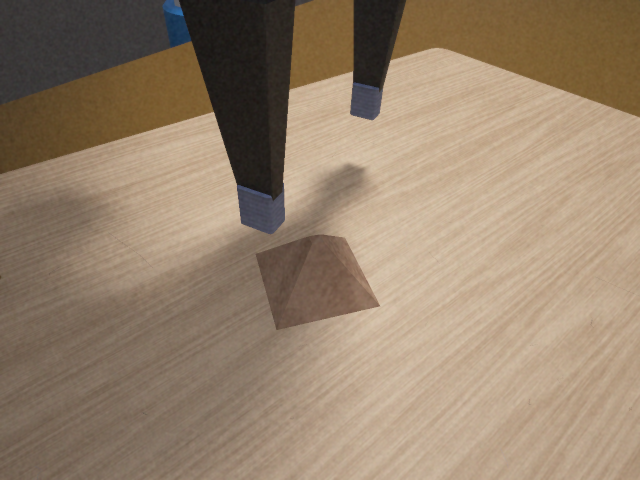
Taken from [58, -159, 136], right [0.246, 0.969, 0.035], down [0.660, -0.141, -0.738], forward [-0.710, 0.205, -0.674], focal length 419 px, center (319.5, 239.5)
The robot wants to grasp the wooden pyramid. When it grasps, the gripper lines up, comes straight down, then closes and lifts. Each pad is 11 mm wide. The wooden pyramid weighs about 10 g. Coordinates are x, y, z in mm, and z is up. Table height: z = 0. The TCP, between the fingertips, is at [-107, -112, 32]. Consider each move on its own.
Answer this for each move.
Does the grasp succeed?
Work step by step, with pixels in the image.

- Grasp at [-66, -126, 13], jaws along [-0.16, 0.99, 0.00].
Open fingertips: [201, 281] and [408, 223]
Their height above the table: 13 mm
Way in: clear.
The fingers overlap it by 10 mm from their tips.
They meet a corner or a slope.
That's too steep for friction to hold.
Answer: No.

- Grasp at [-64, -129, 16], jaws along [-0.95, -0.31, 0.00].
Open fingertips: [256, 192] and [378, 334]
Their height above the table: 16 mm
Way in: clear.
The fingers overlap it by 8 mm from their tips.
They meet a corner or a slope.
That's too steep for friction to hold.
Answer: No.
